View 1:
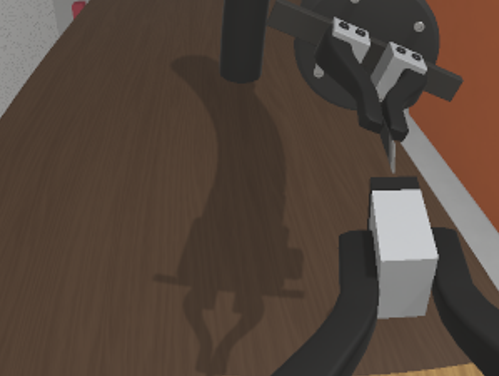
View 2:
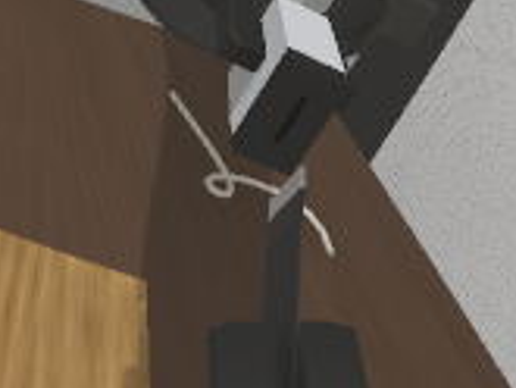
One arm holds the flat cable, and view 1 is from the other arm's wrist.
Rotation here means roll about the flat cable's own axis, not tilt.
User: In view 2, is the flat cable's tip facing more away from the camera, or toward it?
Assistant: away
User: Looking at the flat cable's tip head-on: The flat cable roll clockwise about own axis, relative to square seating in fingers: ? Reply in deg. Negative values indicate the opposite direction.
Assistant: -24
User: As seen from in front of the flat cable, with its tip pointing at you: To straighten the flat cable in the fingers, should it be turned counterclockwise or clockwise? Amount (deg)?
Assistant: clockwise, 24°
